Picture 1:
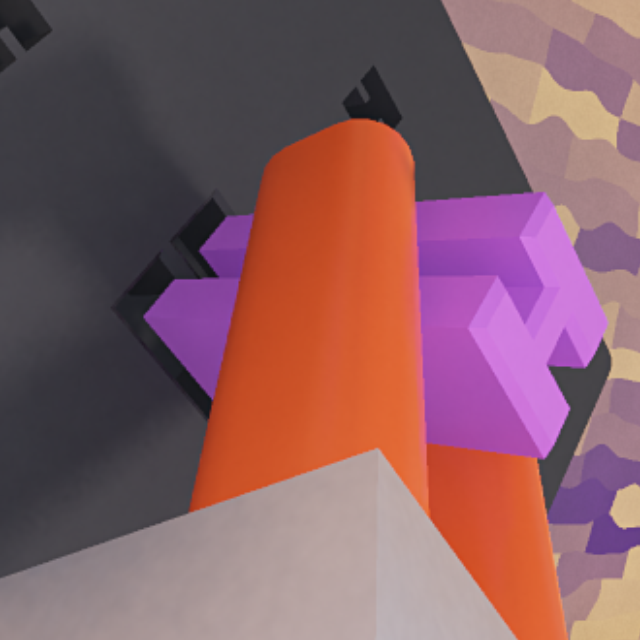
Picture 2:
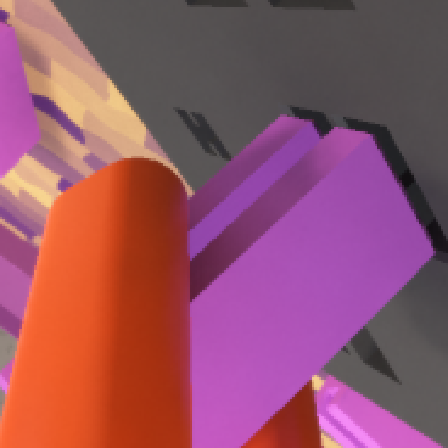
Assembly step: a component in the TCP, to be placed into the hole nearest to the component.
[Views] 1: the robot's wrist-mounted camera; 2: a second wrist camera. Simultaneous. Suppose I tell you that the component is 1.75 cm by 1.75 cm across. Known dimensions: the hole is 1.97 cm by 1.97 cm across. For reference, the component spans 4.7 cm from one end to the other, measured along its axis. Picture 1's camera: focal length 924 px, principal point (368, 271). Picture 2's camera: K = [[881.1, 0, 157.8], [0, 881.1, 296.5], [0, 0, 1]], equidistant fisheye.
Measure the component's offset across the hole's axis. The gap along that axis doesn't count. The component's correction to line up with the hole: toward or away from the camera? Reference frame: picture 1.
Toward
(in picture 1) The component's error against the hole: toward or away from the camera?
Away
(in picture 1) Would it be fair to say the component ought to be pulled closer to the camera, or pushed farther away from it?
pulled
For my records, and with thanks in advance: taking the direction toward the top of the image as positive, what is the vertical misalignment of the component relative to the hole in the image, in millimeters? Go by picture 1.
-0.9 mm
